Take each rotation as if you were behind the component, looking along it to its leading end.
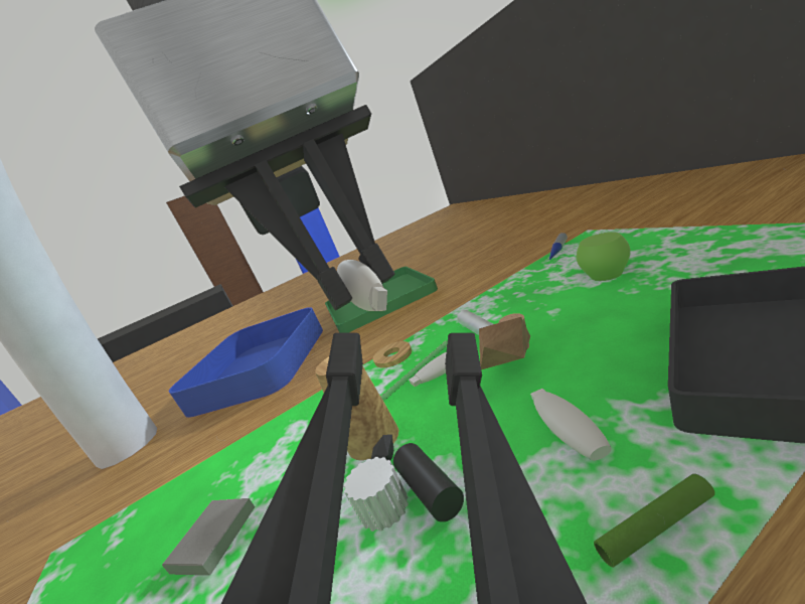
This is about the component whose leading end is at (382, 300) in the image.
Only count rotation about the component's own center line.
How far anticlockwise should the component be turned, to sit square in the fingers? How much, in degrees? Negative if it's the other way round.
-28
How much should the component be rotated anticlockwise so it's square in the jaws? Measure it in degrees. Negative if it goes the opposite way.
-28
